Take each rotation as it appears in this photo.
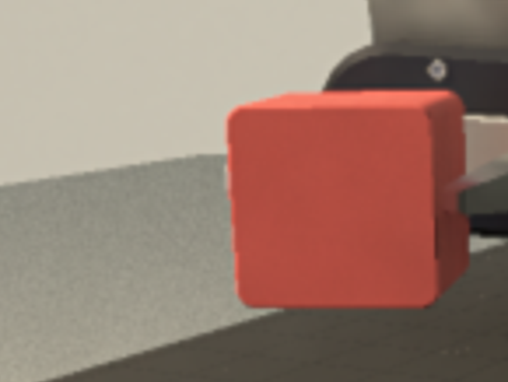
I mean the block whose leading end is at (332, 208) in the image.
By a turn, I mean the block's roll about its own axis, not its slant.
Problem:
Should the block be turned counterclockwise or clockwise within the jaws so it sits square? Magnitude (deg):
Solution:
clockwise, 4°

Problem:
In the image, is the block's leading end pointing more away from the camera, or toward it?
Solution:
toward

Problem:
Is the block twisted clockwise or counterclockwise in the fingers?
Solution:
counterclockwise
